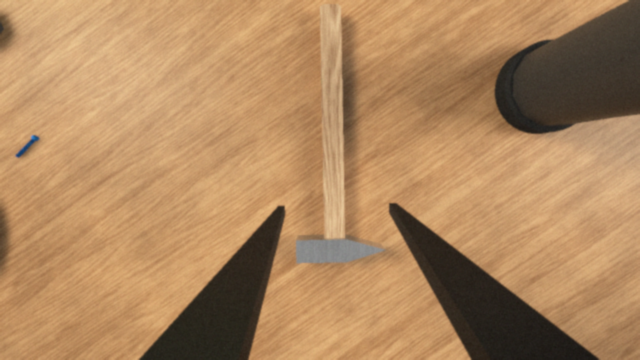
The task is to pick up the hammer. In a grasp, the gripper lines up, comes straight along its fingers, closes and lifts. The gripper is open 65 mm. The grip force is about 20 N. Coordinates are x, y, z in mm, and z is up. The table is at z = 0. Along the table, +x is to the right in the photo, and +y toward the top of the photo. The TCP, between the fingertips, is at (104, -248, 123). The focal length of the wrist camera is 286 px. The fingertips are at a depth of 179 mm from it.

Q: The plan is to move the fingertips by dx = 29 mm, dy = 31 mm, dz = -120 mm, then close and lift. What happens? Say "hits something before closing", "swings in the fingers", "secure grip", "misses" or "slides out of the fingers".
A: hits something before closing
